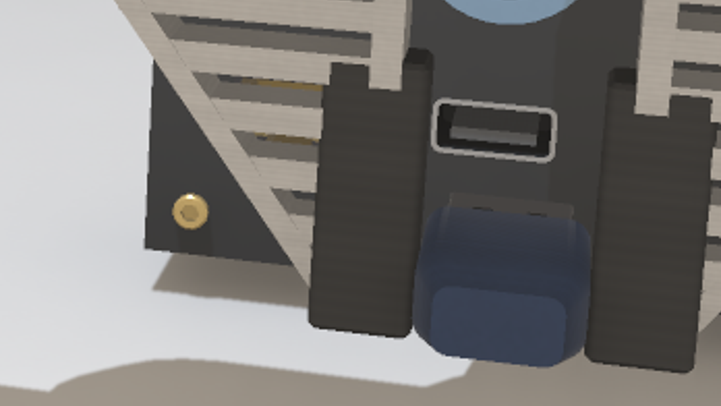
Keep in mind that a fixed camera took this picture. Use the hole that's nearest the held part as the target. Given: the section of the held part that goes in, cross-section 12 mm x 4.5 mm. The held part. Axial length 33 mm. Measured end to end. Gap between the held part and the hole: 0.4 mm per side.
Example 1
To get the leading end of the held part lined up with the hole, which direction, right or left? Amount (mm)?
3.3 mm left
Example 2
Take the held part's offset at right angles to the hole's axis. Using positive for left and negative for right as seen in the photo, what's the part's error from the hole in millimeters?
-3.3 mm
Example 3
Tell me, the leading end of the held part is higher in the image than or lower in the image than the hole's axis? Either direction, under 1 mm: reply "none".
none
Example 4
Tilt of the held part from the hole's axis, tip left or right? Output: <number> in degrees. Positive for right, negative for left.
-1
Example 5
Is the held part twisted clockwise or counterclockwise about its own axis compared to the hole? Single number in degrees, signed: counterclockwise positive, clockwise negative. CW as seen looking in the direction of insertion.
0
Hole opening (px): (493, 130)
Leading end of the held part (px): (509, 218)
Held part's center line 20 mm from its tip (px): (502, 280)
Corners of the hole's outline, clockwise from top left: (438, 102), (552, 113), (549, 158), (435, 146)
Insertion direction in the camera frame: [0.27, -0.18, 0.95]
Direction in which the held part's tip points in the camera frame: [0.26, -0.18, 0.95]
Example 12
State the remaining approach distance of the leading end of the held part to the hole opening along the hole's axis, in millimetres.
Can't tell exactly when looking along the axis: about 8 to 38 mm. A side view would help.
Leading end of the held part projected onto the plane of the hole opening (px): (522, 135)
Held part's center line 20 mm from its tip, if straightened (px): (500, 279)
